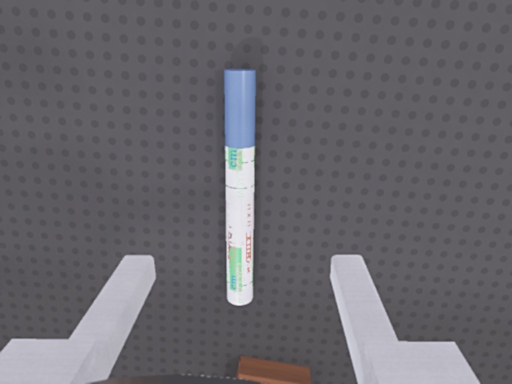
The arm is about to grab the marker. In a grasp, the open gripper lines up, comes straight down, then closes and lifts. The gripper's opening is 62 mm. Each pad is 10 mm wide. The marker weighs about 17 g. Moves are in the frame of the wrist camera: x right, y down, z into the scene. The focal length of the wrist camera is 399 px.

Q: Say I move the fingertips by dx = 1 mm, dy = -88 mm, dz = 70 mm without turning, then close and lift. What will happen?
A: It's held firmly, and lifts cleanly.

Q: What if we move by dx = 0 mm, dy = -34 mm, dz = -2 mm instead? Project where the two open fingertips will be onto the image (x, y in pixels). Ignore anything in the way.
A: (153, 170) and (331, 169)

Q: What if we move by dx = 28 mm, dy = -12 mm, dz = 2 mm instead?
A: (233, 232) and (407, 231)

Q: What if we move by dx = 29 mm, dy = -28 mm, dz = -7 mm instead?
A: (237, 187) and (422, 185)

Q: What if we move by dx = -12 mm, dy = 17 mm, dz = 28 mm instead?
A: (143, 293) and (289, 293)
